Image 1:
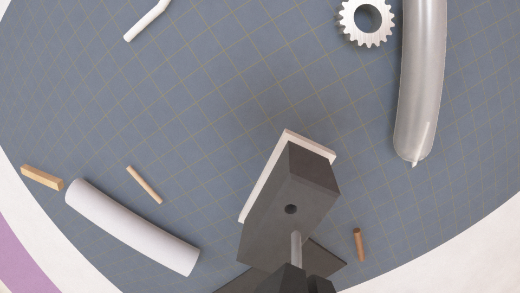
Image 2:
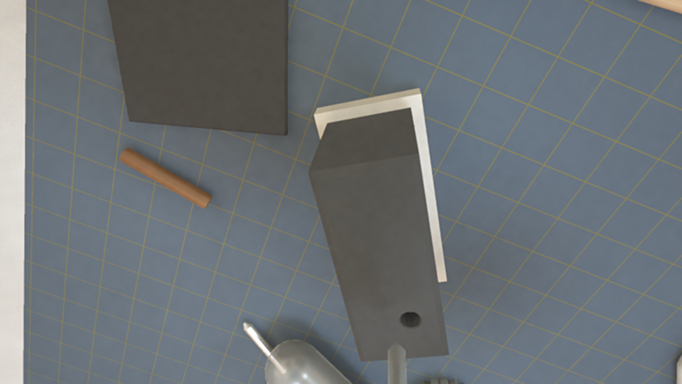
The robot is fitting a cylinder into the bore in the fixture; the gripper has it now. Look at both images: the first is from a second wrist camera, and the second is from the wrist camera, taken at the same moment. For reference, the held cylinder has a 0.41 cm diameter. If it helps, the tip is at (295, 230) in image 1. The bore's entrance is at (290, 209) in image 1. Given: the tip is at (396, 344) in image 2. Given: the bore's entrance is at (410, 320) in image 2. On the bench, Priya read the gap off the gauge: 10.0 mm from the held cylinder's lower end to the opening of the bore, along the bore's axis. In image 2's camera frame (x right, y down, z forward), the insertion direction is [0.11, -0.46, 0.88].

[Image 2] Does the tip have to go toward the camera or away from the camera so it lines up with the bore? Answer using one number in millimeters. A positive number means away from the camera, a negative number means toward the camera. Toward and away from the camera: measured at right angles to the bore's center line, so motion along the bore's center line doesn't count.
2.0
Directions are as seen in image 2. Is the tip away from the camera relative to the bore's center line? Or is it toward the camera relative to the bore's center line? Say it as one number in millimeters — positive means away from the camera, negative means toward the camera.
-2.0
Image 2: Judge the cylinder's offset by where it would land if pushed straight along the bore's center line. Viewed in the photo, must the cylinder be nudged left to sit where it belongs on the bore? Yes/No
No
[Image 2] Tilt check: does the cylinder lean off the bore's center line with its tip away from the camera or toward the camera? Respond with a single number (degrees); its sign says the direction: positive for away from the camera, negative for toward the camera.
1
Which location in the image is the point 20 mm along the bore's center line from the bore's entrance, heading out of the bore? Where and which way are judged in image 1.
(291, 240)
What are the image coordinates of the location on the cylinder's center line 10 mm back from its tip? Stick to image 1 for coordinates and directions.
(296, 247)
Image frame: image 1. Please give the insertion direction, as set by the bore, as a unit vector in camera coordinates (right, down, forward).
[0.08, -0.40, 0.91]
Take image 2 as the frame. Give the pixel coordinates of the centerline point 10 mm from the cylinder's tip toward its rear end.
(397, 377)
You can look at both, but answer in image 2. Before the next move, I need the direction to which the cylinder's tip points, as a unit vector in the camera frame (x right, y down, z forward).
[0.11, -0.45, 0.89]
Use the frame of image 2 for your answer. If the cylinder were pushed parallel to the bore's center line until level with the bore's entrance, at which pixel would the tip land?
(395, 315)
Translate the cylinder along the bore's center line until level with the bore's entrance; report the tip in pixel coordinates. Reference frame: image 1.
(295, 216)
